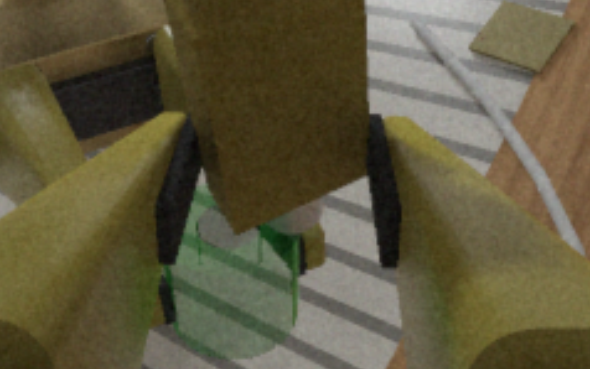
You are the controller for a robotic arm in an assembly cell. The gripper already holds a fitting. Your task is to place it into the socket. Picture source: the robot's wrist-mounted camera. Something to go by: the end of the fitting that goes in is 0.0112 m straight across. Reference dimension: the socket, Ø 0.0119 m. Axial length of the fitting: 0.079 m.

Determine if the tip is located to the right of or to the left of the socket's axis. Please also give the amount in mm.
right, 11.7 mm
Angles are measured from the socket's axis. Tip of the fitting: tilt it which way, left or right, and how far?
5° to the left
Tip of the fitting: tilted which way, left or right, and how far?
5° to the right
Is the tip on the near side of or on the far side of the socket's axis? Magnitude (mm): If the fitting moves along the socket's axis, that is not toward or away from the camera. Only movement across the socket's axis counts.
far side, 0.4 mm
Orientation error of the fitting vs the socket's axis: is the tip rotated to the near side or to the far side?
far side
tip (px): (292, 210)
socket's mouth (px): (228, 225)
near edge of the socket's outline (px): (228, 249)
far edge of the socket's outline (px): (228, 203)
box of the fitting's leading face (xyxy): [263, 187, 321, 234]
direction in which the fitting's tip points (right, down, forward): [0.08, 0.64, 0.76]
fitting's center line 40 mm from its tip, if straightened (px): (293, 22)
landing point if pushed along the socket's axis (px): (292, 222)
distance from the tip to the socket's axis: 11.7 mm
